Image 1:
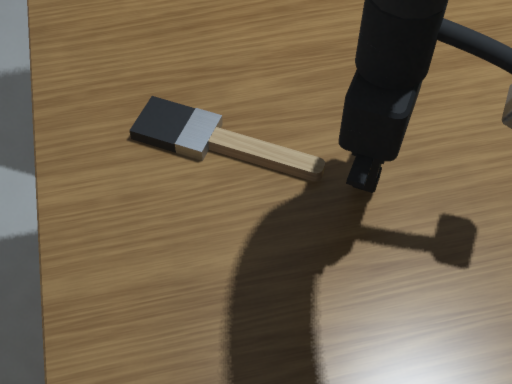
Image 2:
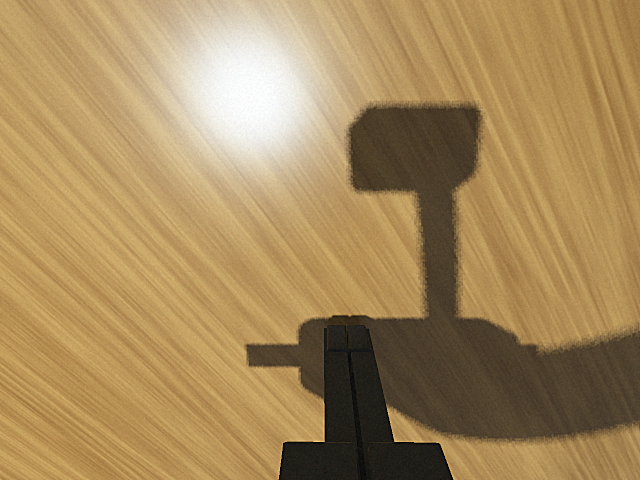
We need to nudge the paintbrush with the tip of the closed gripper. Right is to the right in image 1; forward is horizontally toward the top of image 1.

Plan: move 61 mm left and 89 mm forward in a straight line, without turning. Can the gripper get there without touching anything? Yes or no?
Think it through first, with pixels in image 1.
Path of the gripper's tip: [365, 182] to [291, 104]
Height above the table: 9 mm to 9 mm
Nothing is in the way.
Answer: Yes
